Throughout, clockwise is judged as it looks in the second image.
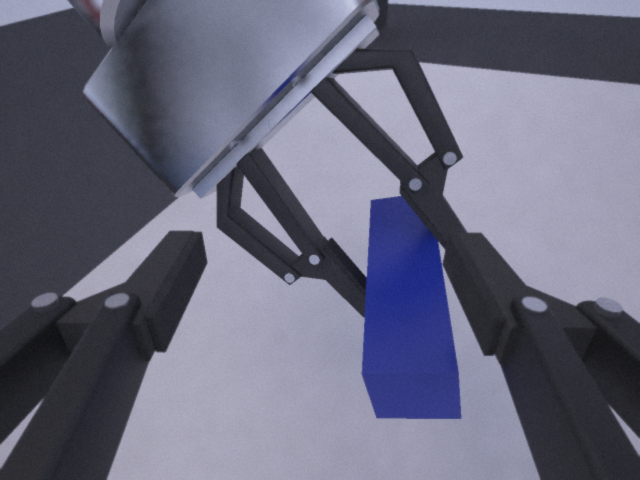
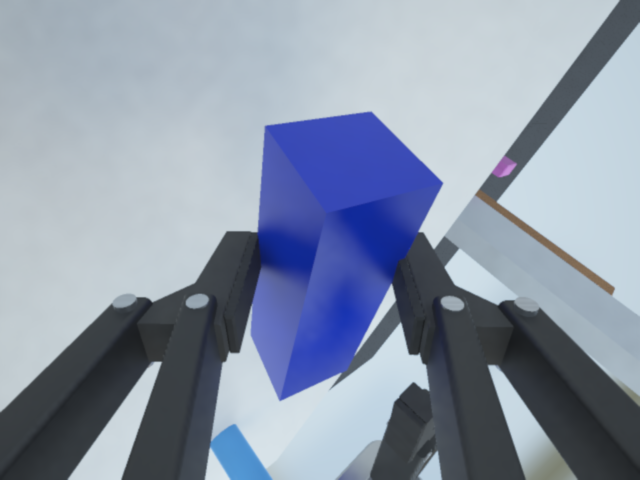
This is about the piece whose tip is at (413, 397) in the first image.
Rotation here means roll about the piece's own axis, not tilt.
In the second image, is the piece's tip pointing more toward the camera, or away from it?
Away
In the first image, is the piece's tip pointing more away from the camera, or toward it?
Toward
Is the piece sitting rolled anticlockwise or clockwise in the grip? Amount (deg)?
Anticlockwise, 29 deg
